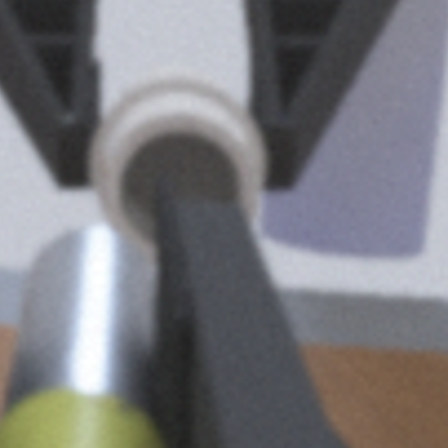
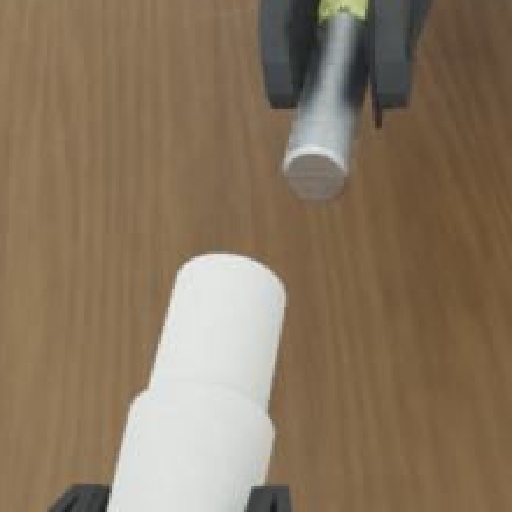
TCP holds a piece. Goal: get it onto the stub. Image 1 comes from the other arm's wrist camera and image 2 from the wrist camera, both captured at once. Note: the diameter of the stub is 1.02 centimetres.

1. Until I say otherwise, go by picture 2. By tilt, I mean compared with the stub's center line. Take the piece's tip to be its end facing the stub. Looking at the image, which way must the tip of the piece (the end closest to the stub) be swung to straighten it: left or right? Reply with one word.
right
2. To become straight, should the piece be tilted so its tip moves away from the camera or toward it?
It should be tilted so its tip moves away from the camera.
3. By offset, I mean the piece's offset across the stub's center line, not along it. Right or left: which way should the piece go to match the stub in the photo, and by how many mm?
Right, 7 mm
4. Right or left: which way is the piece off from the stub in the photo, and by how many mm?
Left, 7 mm
